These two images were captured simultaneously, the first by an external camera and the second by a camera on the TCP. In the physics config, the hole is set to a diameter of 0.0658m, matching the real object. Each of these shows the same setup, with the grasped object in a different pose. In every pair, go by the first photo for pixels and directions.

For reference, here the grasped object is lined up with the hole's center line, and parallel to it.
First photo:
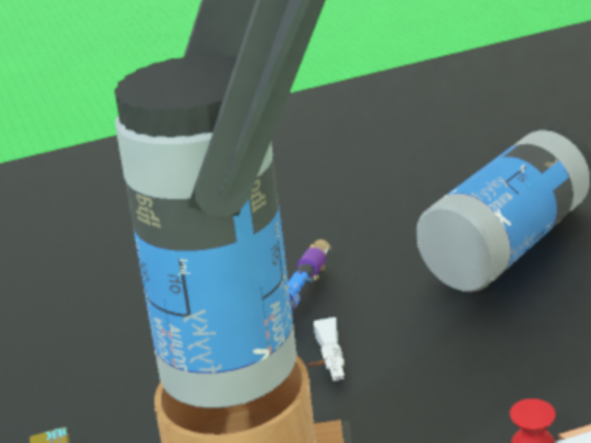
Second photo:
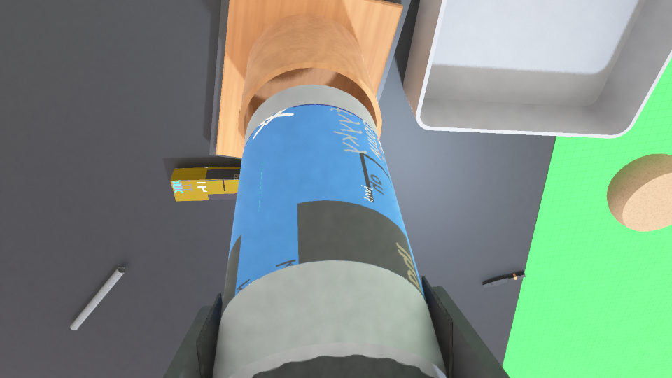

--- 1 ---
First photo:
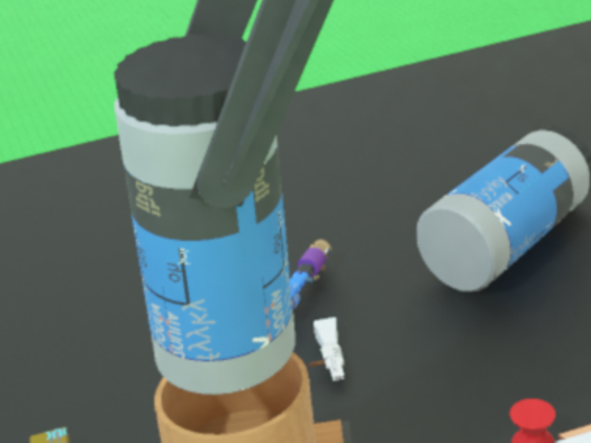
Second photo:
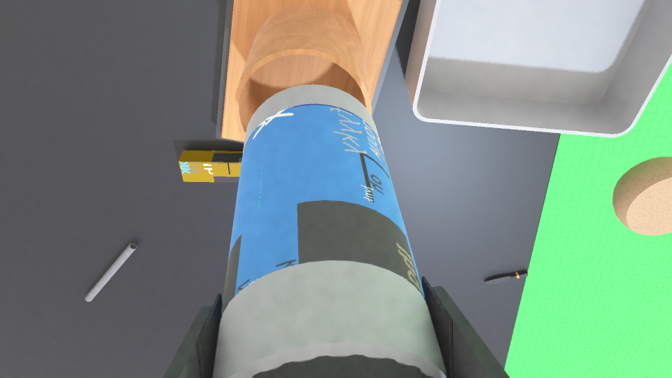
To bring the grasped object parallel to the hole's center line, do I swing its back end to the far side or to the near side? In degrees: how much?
Far side, 4.2°
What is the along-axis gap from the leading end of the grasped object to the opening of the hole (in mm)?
25 mm
